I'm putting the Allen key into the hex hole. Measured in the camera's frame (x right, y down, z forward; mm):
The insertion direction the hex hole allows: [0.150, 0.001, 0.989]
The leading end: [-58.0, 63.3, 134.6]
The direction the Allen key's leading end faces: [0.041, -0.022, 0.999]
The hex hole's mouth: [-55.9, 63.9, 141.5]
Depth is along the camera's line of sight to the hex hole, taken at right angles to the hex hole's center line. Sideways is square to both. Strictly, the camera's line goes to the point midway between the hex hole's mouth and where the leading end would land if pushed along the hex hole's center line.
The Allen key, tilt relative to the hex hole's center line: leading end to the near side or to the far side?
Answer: Far side

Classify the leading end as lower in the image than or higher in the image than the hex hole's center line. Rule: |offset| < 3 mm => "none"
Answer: none

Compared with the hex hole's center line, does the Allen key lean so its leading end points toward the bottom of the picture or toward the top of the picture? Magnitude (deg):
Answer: Up, 5°
